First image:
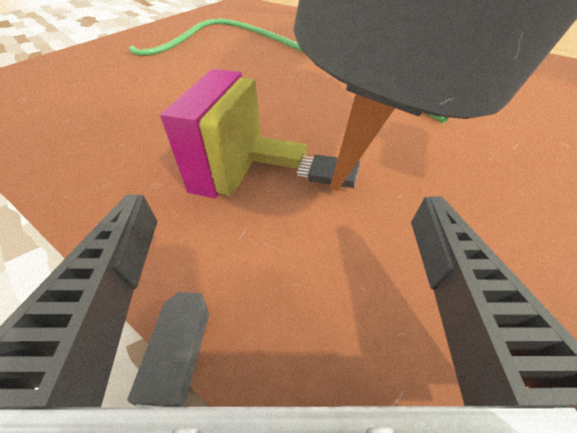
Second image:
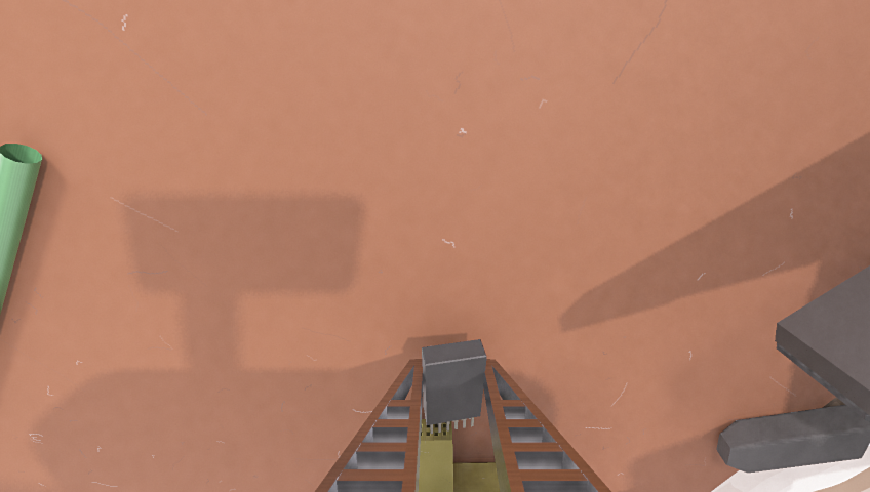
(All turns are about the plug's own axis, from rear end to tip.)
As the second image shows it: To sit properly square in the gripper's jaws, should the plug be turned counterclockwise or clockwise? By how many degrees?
Clockwise, 10°
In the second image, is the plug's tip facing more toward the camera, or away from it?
Away
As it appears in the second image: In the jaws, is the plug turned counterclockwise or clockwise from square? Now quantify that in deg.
Counterclockwise, 10°
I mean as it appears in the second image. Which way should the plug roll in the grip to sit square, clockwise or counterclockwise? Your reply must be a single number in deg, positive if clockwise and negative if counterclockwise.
10
